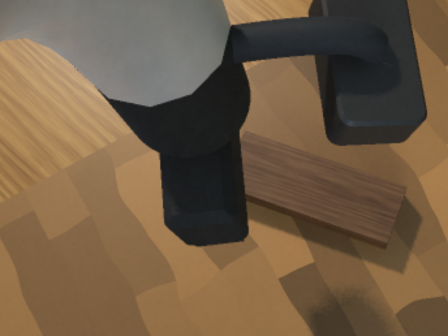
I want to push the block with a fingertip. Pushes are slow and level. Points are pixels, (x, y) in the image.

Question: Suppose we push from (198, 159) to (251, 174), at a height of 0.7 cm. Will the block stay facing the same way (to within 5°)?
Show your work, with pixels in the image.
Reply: In the image, it goes mostly right.
The center of mass is at (315, 190).
The push's line passes through the center of mass.
Pushing right, through the center of mass, slides it with almost no turn.
Answer: Yes.
